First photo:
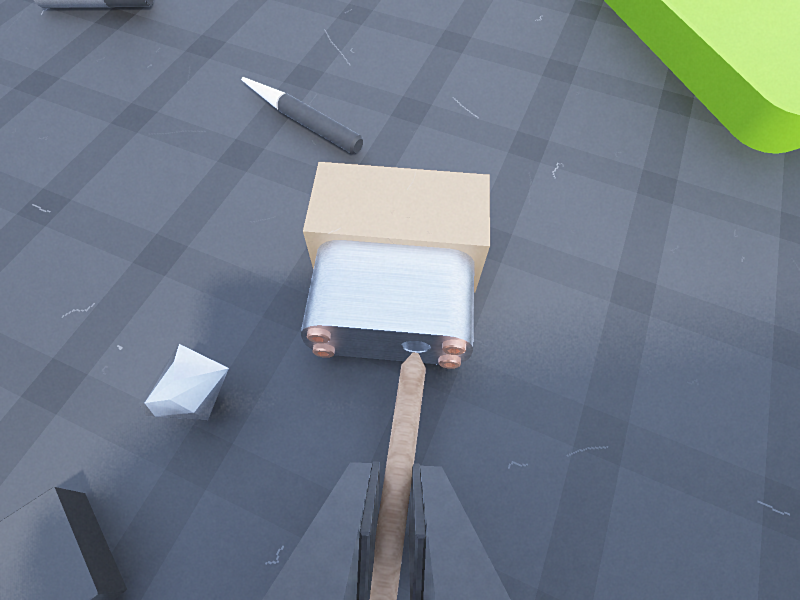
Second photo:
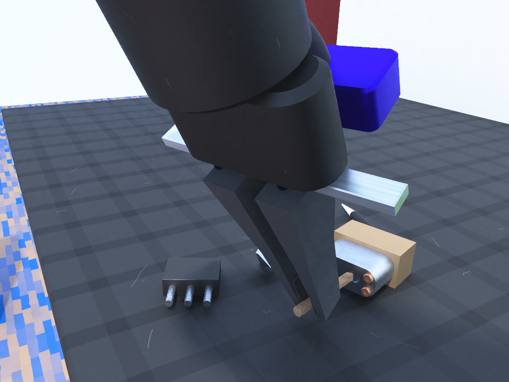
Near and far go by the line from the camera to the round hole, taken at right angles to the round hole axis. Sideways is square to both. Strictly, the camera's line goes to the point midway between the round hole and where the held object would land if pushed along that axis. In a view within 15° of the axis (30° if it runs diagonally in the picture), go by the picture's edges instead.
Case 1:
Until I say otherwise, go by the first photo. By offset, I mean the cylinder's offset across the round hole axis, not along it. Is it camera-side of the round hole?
Yes.
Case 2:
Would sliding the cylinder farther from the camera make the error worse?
No
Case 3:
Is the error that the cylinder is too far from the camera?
No
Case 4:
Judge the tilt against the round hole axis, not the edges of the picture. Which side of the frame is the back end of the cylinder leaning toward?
Left
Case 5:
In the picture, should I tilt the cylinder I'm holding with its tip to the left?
Yes
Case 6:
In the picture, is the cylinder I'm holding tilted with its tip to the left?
No
